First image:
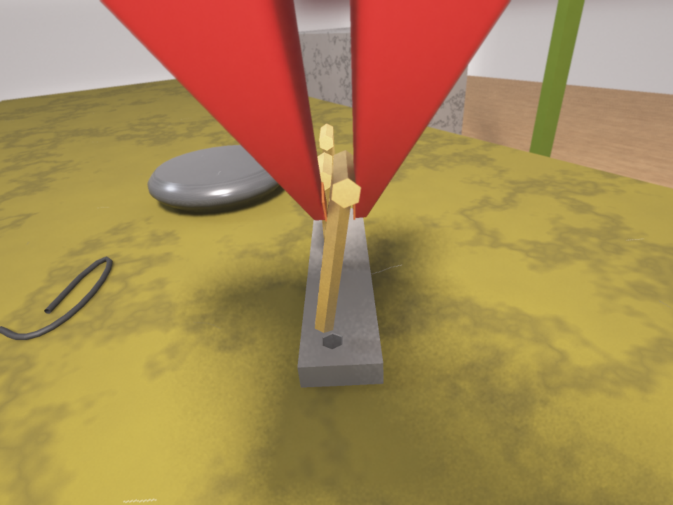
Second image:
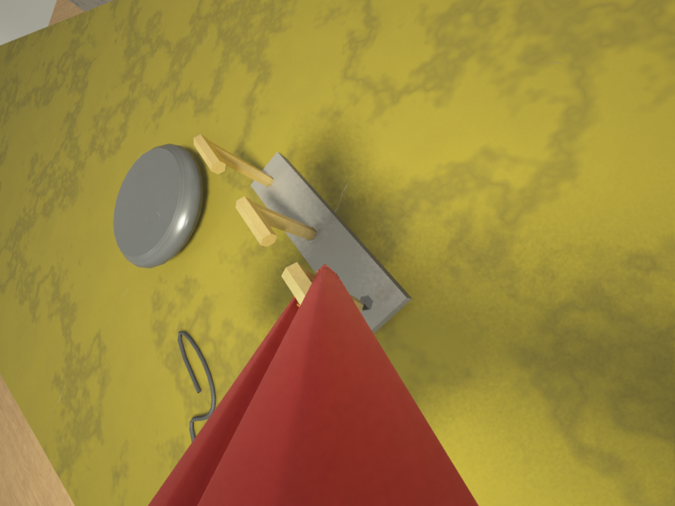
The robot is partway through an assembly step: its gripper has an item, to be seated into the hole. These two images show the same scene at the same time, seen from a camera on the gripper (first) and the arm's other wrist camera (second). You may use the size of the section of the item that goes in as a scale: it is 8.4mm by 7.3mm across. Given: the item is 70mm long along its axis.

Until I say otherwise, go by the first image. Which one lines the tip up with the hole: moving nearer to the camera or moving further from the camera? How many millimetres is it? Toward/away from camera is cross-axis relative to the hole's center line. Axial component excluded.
Further, 0.4 mm
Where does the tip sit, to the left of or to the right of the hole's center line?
Left
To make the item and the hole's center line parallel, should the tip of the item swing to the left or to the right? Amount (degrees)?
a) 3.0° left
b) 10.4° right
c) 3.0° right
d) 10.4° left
b
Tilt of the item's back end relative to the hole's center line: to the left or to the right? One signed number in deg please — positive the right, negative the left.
10.4
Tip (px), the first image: [323, 326]
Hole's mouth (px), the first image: [332, 340]
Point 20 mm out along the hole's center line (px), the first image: [328, 302]
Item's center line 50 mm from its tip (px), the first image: [338, 212]
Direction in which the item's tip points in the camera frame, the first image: [-0.11, 0.86, 0.50]
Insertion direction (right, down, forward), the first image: [0.07, 0.86, 0.51]
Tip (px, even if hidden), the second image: [356, 306]
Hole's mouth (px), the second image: [365, 302]
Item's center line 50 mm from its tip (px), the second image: [317, 288]
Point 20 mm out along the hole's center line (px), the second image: [349, 301]
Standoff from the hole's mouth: 8.3 mm
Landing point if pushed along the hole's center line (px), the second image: [362, 306]
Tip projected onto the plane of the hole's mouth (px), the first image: [325, 342]
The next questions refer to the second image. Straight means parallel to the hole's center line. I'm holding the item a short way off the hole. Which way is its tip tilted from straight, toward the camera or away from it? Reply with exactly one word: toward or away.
away
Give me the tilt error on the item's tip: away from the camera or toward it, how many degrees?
Away from the camera, 6.9°
